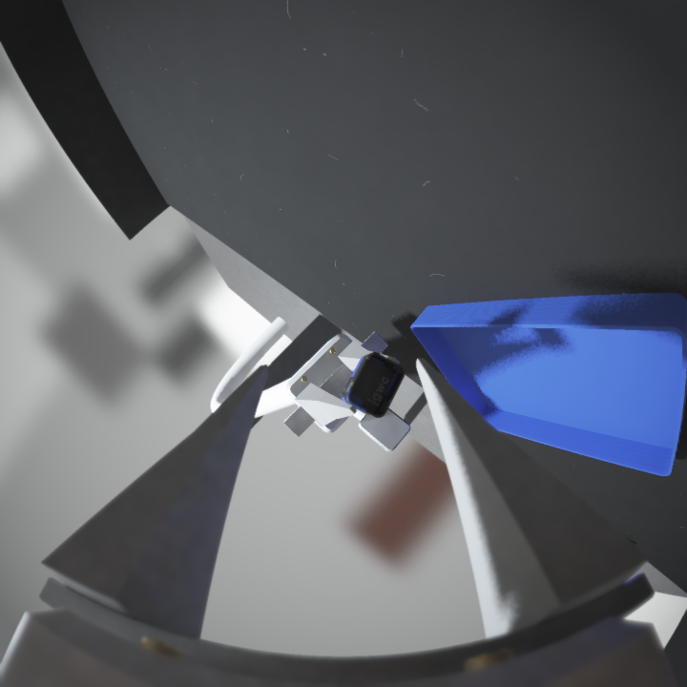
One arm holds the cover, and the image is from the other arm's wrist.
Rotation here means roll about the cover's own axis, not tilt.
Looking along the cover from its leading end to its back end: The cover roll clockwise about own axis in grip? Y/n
no
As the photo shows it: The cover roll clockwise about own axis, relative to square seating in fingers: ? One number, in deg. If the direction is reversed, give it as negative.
-16
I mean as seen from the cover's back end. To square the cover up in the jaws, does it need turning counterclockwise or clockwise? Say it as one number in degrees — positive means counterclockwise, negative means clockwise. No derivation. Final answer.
16
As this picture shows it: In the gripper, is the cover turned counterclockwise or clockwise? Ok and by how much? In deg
counterclockwise, 16°
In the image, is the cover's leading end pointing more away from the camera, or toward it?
toward
